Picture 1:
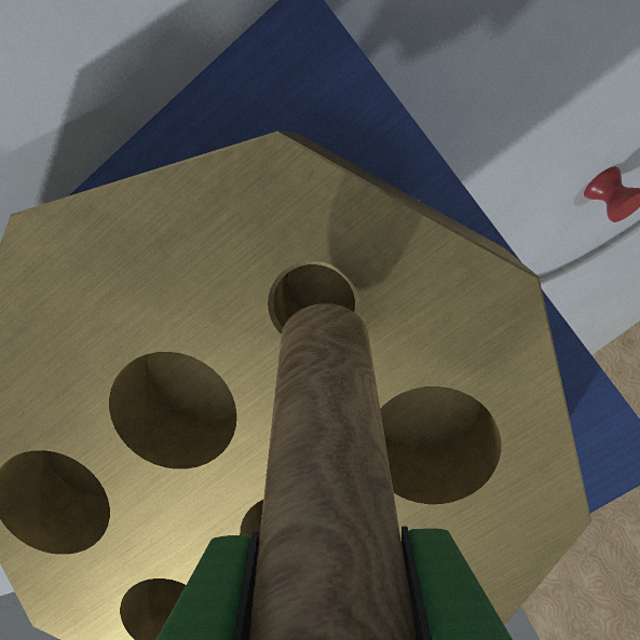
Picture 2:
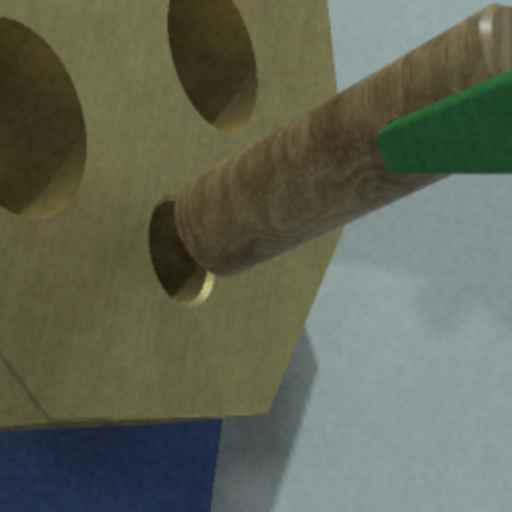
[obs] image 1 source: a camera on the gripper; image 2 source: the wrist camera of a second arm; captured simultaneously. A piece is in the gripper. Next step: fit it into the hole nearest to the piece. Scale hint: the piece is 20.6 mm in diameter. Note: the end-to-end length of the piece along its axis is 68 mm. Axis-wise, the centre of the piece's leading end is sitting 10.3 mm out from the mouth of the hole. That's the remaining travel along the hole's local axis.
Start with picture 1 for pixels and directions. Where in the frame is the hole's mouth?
[313, 305]

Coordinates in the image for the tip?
[324, 337]

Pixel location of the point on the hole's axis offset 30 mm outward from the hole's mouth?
[296, 357]

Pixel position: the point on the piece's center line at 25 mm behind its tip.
[326, 418]

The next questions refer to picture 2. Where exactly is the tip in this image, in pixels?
[210, 229]

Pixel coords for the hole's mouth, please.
[183, 250]

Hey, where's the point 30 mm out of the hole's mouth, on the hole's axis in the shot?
[316, 222]

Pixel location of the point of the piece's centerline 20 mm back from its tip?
[286, 189]

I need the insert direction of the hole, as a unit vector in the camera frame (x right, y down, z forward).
[-0.74, 0.14, 0.66]

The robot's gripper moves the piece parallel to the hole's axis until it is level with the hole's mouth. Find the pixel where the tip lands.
[167, 238]

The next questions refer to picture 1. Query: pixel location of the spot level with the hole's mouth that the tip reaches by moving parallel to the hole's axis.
[328, 321]

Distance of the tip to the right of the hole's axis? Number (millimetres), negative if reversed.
4.7

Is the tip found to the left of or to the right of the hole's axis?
Right

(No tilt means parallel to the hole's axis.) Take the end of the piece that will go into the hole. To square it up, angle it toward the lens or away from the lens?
Away from the lens

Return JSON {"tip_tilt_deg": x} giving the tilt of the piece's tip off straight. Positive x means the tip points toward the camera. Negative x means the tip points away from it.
{"tip_tilt_deg": 12}

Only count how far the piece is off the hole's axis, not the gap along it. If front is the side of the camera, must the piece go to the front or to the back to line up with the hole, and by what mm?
To the front, 3.1 mm.

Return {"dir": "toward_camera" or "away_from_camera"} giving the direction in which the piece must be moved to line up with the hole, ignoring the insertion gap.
{"dir": "toward_camera"}

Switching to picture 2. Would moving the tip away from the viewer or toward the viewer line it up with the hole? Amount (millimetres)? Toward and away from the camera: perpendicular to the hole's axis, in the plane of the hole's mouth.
4.8 mm away

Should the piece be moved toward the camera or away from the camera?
away from the camera
